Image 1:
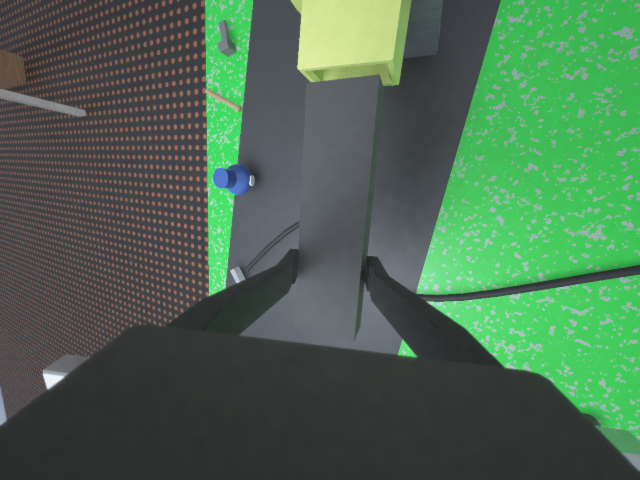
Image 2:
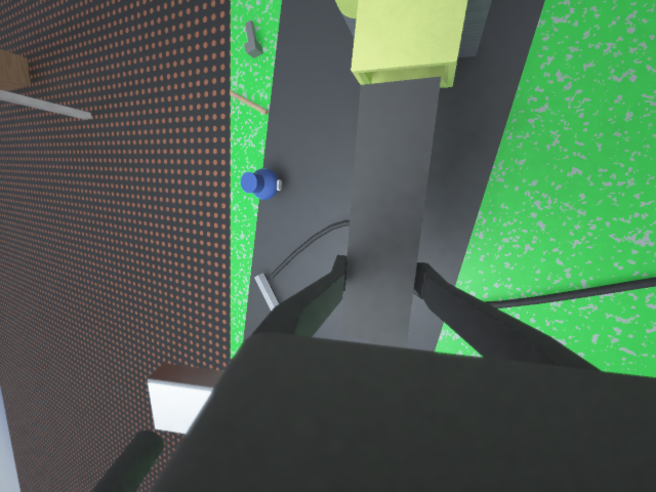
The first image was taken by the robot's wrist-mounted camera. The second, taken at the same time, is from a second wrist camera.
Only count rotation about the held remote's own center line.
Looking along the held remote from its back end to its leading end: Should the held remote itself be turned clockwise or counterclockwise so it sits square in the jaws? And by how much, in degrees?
Clockwise, 17°
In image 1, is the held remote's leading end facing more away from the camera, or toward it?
Away
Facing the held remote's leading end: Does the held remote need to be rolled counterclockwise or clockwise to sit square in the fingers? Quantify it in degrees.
Counterclockwise, 17°
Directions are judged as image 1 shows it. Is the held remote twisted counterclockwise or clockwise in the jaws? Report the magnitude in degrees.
Counterclockwise, 17°
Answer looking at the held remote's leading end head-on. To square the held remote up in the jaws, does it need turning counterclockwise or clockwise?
Counterclockwise
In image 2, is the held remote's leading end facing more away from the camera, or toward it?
Away
